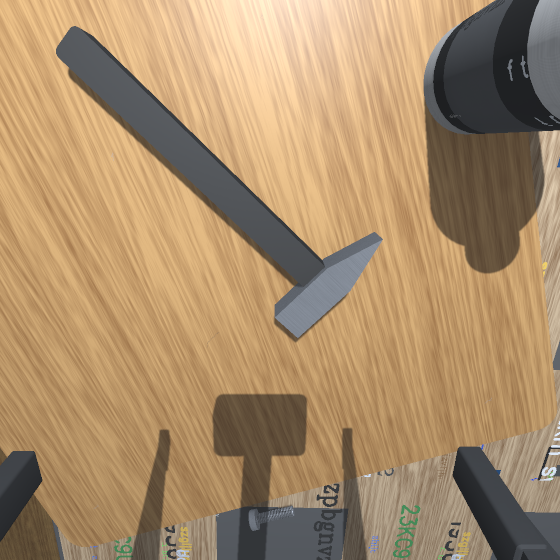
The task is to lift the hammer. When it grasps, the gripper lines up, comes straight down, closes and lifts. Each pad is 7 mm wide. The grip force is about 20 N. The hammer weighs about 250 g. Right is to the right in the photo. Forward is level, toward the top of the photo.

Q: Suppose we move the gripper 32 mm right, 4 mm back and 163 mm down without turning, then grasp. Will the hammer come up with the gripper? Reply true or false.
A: true

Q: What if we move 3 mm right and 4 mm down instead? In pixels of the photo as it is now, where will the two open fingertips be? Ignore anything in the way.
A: [60, 453] and [458, 449]

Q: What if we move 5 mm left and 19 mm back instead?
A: [37, 521] and [426, 517]

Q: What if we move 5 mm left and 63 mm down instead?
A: [118, 341] and [374, 339]

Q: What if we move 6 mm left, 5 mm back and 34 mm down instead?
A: [83, 397] and [389, 395]

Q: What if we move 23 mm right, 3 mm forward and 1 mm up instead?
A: [128, 457] and [549, 453]
